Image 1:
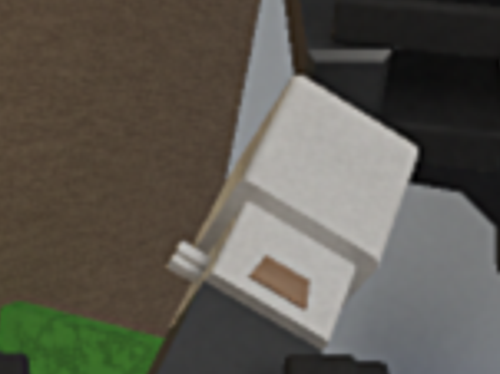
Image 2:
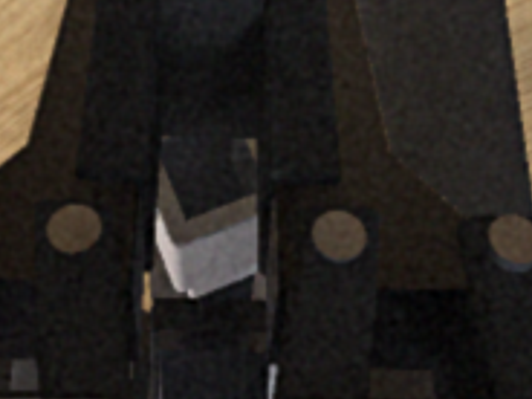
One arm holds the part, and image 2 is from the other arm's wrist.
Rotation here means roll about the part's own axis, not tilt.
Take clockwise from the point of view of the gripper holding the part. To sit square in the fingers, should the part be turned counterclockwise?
Yes
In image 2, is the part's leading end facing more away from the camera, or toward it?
Toward
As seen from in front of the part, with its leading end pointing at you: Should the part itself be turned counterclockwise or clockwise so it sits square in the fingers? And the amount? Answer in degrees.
22.9° clockwise
